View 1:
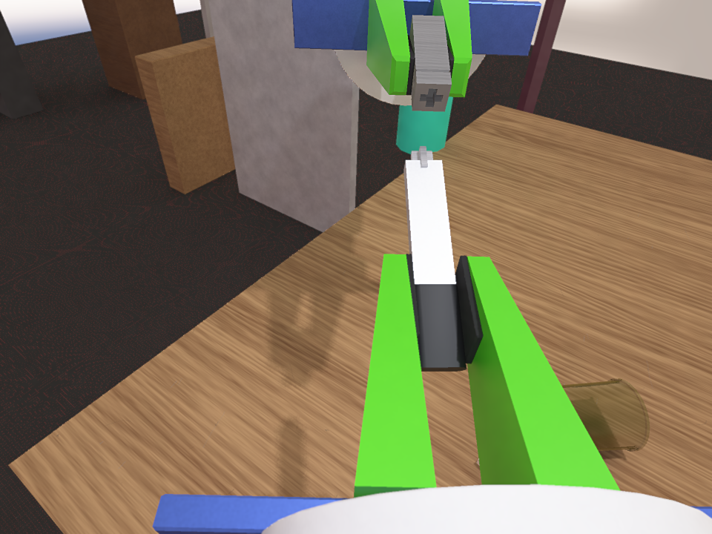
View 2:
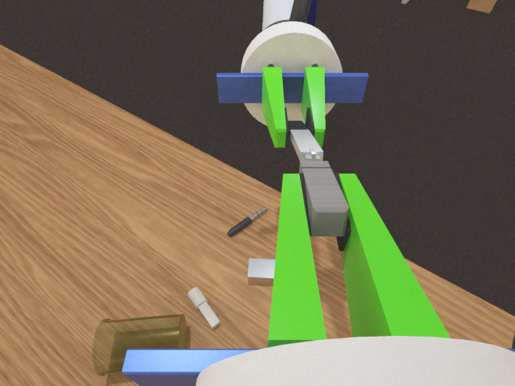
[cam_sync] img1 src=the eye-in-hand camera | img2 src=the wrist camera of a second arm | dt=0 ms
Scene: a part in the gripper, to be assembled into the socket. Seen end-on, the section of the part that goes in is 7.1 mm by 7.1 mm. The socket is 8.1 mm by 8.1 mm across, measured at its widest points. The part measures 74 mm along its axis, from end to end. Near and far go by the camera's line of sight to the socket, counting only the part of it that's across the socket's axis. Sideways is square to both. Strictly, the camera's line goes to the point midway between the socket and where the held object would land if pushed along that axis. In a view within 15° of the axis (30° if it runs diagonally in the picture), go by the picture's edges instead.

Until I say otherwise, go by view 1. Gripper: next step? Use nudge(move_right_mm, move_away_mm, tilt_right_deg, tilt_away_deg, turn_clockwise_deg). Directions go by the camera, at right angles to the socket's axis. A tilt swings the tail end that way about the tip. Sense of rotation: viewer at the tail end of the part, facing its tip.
nudge(4.8, -2.6, -1, -4, 0)
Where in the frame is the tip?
[421, 152]
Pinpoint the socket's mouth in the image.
[431, 98]
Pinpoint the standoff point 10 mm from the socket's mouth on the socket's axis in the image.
[432, 118]
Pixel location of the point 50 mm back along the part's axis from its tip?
[433, 287]
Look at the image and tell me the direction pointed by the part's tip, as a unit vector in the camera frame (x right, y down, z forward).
[-0.01, -0.91, 0.42]
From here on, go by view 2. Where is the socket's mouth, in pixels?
[312, 173]
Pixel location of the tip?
[313, 160]
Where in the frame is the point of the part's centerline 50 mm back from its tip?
[299, 133]
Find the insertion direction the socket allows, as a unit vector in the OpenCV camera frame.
[0.00, 0.49, -0.87]
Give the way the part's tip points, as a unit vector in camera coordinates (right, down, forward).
[0.03, 0.44, -0.90]
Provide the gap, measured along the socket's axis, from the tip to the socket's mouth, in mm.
23.0 mm
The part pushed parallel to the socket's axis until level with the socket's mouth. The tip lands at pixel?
[321, 180]
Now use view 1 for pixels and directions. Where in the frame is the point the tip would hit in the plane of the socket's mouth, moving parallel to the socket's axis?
[418, 105]
